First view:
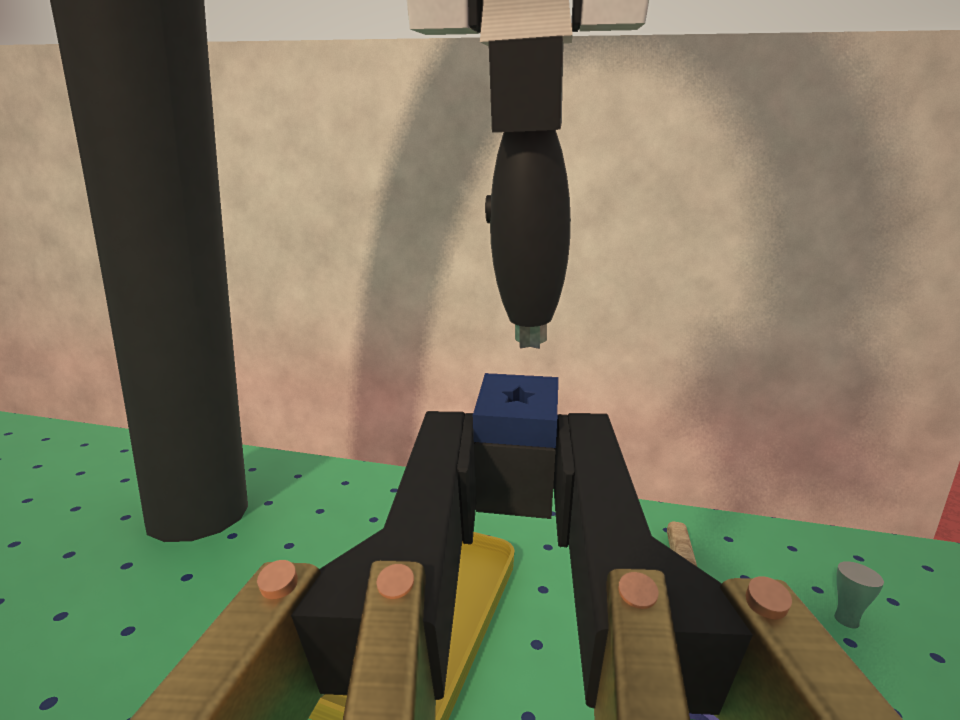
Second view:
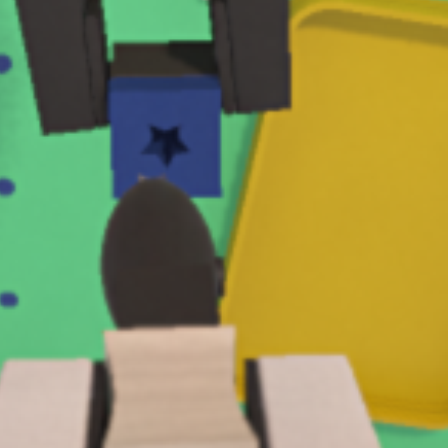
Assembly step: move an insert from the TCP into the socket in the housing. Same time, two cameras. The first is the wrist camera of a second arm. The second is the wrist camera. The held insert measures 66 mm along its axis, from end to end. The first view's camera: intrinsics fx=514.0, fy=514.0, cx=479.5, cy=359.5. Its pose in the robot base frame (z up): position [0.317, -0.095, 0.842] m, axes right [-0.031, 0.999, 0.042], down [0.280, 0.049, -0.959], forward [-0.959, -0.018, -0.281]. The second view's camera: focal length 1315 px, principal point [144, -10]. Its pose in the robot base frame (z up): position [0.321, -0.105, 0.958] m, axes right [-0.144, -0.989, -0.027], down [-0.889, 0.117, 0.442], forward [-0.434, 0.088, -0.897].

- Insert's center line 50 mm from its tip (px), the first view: [528, 20]
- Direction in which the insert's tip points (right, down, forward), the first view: [0.05, 0.89, 0.46]
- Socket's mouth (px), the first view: [518, 394]
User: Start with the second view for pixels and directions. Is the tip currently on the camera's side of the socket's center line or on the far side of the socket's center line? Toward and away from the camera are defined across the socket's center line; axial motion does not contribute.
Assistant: Far side
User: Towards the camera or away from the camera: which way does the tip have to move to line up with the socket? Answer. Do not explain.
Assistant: Towards
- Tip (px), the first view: [530, 343]
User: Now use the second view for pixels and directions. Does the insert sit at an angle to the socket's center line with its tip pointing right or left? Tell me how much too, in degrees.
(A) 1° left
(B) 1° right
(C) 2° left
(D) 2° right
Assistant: C
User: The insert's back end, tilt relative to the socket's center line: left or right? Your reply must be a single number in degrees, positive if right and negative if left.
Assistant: 2
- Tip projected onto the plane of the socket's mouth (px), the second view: [151, 162]
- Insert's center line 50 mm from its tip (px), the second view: [172, 409]
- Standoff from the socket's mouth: 10 mm
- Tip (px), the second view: [152, 191]
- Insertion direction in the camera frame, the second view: [0.00, -0.25, 0.97]
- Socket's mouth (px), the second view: [165, 145]
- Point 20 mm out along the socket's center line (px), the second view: [168, 205]
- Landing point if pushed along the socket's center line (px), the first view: [529, 388]
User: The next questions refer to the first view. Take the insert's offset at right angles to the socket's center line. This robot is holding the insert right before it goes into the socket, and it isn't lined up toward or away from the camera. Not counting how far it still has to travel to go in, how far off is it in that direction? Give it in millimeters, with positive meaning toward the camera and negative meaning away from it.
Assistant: -2 mm
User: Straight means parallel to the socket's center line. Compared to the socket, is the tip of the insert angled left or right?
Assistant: Right.
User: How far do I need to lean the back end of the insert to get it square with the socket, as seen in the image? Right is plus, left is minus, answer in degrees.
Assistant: 2°
